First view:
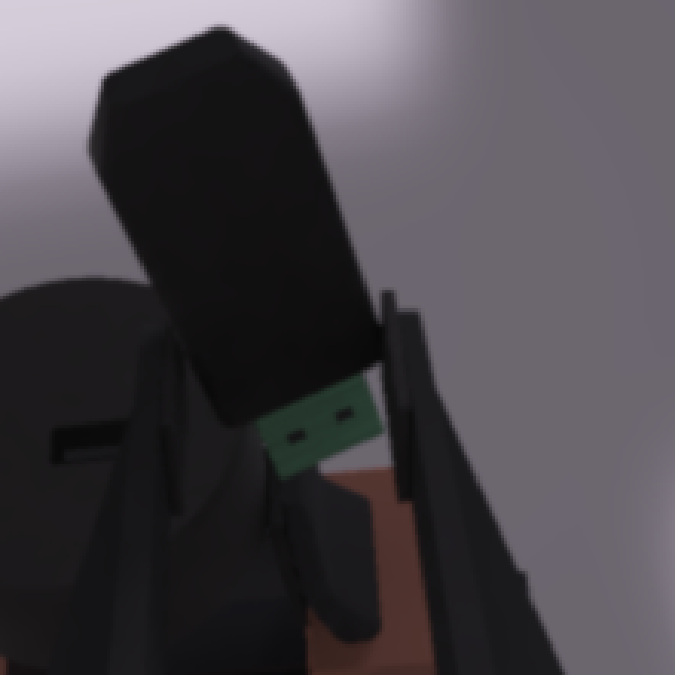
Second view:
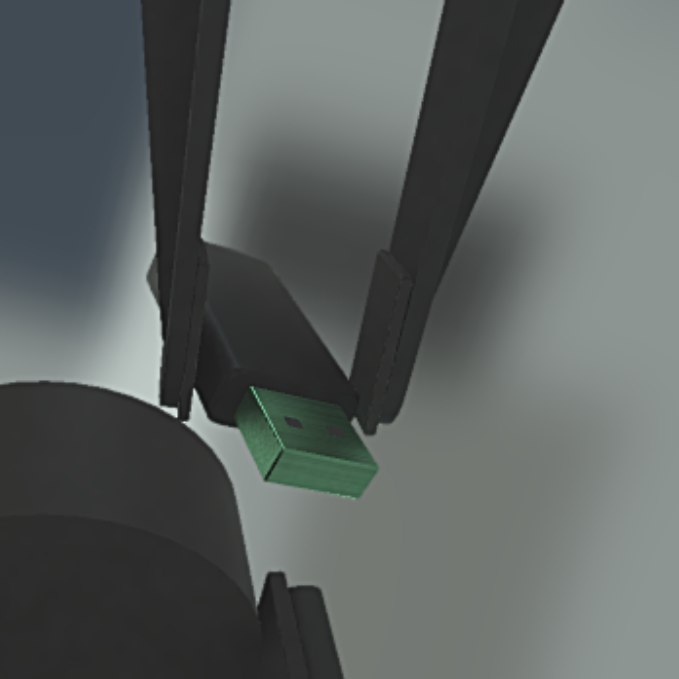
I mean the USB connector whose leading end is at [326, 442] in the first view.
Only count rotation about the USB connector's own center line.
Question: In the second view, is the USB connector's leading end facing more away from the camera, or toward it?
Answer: toward
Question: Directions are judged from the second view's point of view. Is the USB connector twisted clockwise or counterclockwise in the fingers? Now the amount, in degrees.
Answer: clockwise, 17°
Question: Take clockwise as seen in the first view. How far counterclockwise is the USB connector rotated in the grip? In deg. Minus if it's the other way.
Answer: 17
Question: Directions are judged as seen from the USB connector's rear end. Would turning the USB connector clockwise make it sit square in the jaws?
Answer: yes
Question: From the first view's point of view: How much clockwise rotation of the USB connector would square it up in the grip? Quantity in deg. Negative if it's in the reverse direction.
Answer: 17
